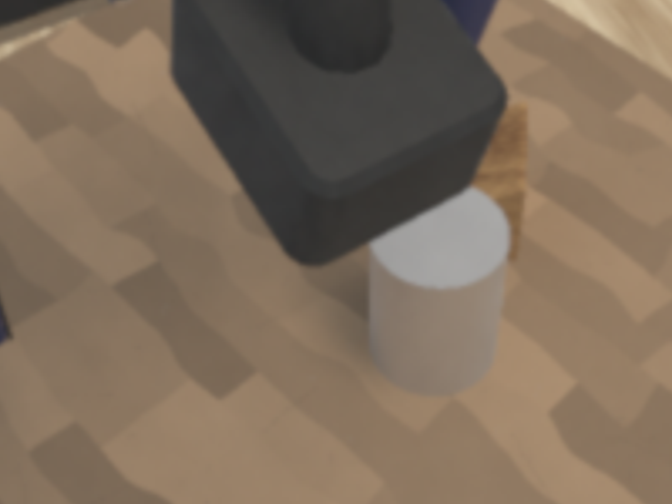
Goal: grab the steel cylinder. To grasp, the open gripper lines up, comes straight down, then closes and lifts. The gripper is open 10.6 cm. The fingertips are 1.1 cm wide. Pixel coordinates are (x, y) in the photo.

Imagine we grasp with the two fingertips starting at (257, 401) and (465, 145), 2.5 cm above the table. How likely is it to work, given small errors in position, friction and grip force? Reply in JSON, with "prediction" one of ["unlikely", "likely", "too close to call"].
{"prediction": "too close to call"}
